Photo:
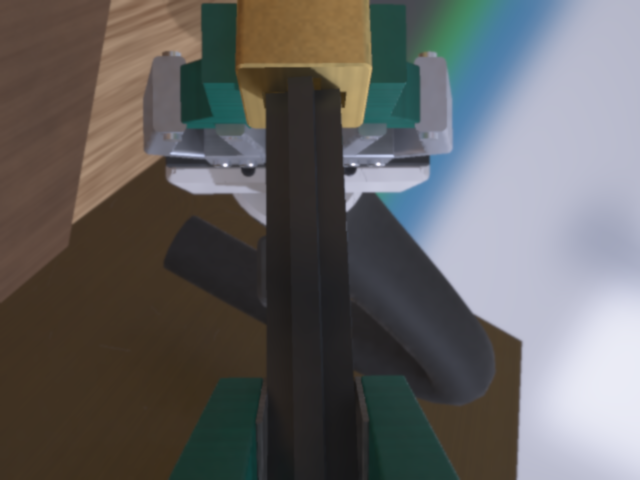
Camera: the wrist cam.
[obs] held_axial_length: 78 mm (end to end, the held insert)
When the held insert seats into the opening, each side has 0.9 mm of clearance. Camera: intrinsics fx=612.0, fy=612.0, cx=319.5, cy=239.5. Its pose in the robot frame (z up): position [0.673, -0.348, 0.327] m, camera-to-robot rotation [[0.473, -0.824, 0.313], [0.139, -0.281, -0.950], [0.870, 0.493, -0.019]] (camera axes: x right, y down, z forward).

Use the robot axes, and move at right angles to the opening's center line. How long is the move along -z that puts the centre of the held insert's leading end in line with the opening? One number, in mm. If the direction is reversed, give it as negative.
-0.3

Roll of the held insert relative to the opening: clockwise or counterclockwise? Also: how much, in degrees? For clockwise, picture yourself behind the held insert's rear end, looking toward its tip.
4.9° counterclockwise

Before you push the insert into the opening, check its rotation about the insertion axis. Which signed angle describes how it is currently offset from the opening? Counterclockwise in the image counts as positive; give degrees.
+4.9°

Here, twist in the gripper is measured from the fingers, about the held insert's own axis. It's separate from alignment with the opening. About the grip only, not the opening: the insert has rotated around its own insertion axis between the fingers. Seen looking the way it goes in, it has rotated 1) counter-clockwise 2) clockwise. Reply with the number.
1

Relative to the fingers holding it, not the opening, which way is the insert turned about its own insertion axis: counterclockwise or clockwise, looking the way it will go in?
Counterclockwise

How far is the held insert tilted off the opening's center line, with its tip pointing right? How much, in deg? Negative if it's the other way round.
-0.9

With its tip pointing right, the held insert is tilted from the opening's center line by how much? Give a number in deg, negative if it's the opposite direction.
-0.9

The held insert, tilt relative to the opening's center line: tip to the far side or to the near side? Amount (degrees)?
1.2° to the far side

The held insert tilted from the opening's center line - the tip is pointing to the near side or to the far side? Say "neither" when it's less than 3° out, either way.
neither

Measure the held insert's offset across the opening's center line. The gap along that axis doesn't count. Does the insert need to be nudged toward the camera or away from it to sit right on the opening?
Away from it

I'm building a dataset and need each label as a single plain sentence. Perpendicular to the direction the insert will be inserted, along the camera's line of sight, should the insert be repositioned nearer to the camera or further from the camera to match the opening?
It should be repositioned further from the camera.

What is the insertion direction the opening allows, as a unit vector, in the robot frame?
[0.87, 0.00, -0.49]

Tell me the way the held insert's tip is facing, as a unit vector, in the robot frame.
[0.86, -0.02, -0.50]

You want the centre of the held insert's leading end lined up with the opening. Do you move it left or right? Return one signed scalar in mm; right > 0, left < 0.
0.1
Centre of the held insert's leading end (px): [303, 97]
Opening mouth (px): [304, 100]
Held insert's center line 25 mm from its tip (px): [307, 235]
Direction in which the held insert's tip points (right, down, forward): [-0.03, -0.95, 0.30]

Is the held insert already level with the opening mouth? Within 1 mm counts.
Yes
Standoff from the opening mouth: 0.3 mm
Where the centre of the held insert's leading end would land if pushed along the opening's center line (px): [303, 95]
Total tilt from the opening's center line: 1.5°
